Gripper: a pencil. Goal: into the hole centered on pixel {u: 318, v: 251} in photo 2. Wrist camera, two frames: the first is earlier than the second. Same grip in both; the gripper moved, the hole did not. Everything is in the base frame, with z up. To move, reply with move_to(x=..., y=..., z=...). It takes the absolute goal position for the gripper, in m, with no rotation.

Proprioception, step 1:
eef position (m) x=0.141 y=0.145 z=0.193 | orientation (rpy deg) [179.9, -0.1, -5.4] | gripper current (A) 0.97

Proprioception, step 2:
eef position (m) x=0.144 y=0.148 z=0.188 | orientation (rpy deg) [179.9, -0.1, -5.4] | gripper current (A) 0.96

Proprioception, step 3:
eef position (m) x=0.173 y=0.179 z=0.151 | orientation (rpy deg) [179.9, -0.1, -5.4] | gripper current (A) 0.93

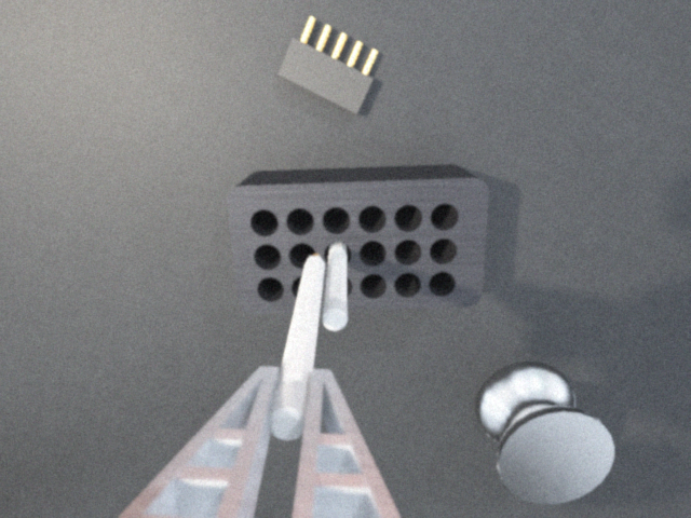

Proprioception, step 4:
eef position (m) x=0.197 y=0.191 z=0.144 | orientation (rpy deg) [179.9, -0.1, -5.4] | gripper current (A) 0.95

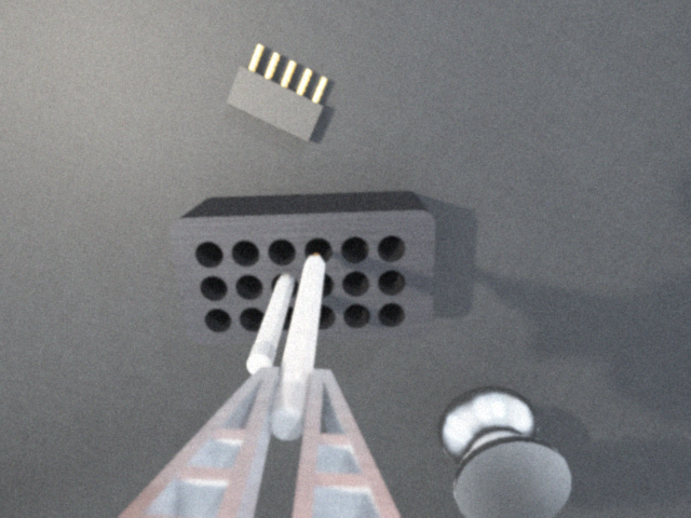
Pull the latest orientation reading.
[179.9, -0.1, -5.4]
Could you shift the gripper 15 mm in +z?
move_to(x=0.197, y=0.191, z=0.159)
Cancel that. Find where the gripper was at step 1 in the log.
x=0.141 y=0.145 z=0.193
